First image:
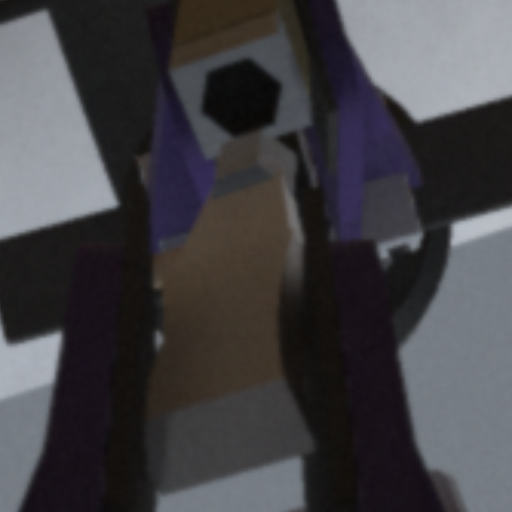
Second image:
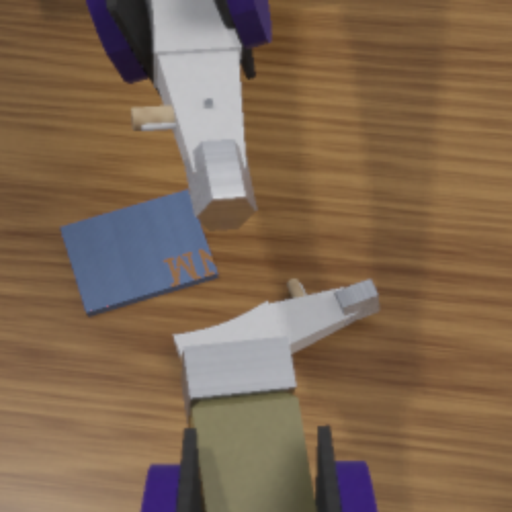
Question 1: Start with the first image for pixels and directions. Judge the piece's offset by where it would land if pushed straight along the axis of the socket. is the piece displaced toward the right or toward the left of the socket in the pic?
toward the right

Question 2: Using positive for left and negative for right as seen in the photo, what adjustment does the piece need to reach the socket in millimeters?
+2 mm

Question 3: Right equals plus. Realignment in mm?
-2 mm

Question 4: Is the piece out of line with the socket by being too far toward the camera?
Yes

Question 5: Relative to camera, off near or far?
Near

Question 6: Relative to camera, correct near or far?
Far

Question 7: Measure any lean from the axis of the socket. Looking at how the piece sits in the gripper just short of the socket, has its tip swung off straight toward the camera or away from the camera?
Its tip has swung 2° away from the camera.

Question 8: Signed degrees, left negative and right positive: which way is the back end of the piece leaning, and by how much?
-3°
